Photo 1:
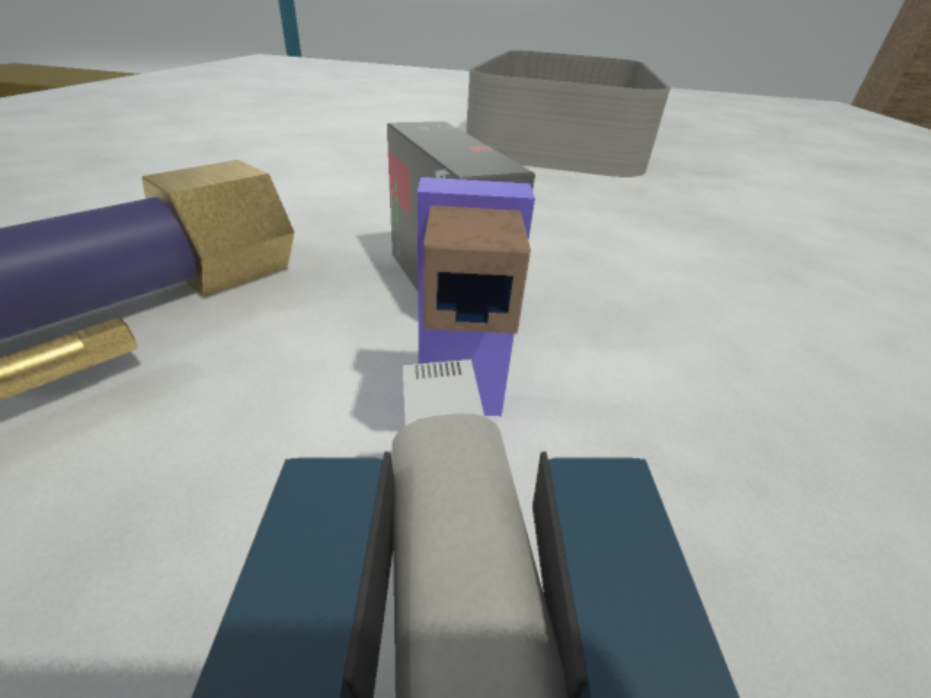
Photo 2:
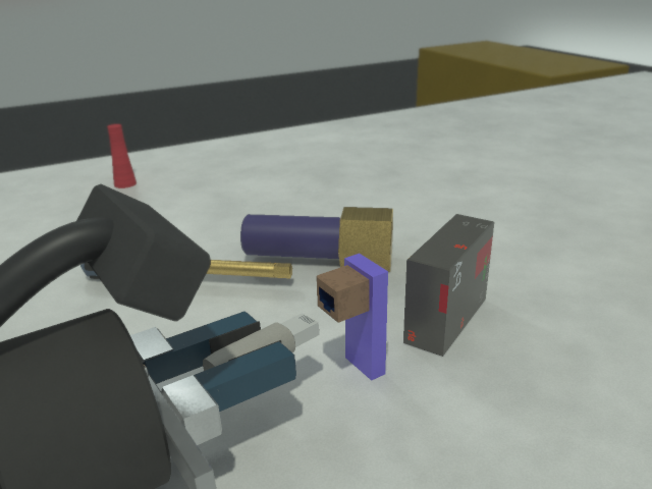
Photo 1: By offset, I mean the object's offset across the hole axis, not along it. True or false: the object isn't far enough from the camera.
False
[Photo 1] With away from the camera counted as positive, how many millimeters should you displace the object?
-14 mm
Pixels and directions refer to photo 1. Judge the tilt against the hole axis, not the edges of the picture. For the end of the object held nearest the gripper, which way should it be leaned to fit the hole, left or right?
left
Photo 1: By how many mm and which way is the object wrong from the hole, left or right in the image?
6 mm left
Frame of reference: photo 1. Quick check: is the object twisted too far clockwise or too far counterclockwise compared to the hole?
counterclockwise
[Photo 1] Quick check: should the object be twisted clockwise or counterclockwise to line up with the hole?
clockwise
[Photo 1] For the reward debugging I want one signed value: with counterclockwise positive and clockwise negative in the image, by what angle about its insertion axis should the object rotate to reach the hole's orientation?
-3°
